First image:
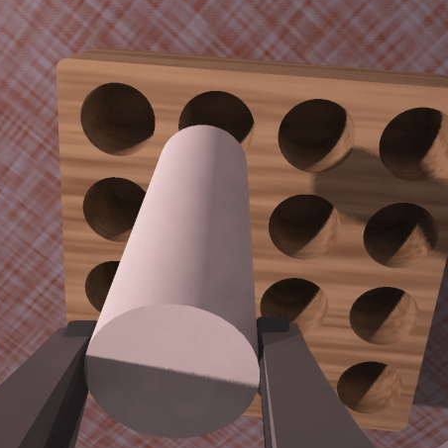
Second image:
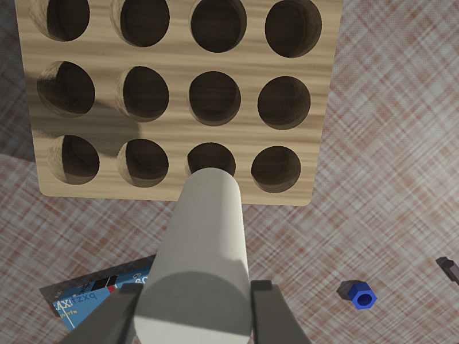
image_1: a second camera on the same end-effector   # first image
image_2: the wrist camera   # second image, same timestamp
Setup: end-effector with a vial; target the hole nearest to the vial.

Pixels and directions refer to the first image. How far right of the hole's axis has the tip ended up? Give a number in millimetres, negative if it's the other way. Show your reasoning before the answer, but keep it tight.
Tip at (203, 165), hole at (216, 128)
Gap along the axis ≈ 43.6 mm
Pushed straight in, it lands at (215, 130)
Its miss has a component of 0.6 px left
Scale that way ≈ 2.46 px/mm
Offset = 0.6 / 2.46 = 0.2 mm
So: -0.2
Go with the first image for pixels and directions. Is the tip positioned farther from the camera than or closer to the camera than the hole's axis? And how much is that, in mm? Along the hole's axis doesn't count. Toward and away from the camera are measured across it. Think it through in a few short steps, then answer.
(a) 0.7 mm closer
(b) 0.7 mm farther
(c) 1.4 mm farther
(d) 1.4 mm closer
The first image: tip at (203, 165), hole at (216, 128)
The second image: tip at (211, 194), hole at (210, 167)
Let g be the gap along the axis, d the offset away from the first image's camera, and s the offset to the right in the first image
s ≈ -0.2 mm
In the first image it looks 12.6 mm out along the axis: 0.27 g + 0.96 d = 12.6
In the second image it looks 13.5 mm out along the axis: 0.32 g - 0.9 d - 0.28 s = 13.5
Solving: g = 44.1 mm, d = 0.7 mm
So: b
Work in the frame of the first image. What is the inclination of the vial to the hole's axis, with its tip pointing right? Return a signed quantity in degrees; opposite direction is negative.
-4
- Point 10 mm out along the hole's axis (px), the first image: (214, 135)
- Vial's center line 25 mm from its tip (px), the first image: (198, 200)
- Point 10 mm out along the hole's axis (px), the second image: (210, 172)
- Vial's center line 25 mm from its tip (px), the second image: (208, 215)
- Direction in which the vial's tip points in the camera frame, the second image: [0.00, -0.28, 0.96]
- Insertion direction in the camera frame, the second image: [-0.05, -0.34, 0.94]
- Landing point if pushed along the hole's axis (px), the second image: (211, 165)
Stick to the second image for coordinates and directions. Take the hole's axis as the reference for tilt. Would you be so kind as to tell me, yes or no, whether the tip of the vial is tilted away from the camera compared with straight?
Yes
